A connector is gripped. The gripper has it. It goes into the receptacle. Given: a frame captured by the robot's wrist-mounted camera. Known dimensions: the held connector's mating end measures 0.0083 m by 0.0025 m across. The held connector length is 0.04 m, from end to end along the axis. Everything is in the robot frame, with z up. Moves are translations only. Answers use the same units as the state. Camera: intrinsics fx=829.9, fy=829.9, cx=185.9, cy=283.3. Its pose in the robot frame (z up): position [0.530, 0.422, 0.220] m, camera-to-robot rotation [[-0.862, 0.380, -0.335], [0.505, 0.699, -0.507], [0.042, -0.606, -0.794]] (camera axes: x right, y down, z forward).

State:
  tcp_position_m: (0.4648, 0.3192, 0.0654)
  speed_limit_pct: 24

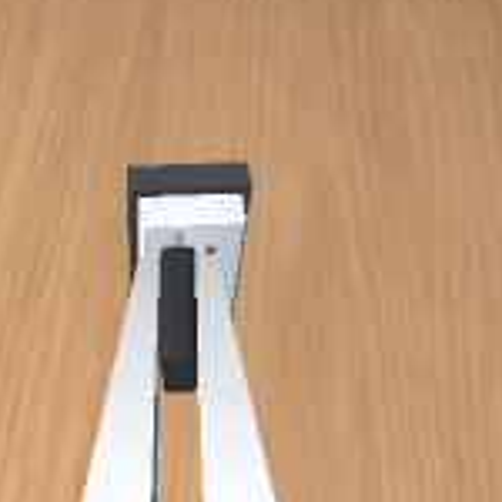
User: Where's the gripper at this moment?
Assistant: (0.4648, 0.3192, 0.0654)

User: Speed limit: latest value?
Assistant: 24%

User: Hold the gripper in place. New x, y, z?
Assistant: (0.4648, 0.3192, 0.0654)
